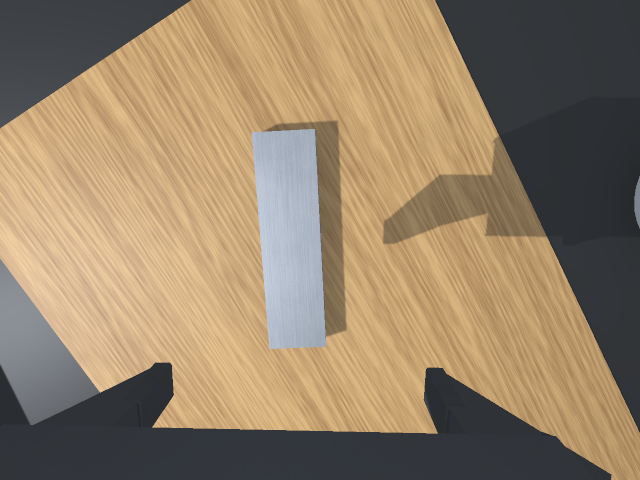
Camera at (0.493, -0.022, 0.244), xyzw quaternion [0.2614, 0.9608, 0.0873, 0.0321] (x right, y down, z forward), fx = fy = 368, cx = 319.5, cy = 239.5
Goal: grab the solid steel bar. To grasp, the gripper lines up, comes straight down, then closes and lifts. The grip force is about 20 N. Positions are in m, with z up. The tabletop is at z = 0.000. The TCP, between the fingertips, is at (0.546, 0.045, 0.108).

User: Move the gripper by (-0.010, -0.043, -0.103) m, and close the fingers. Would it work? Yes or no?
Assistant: Yes
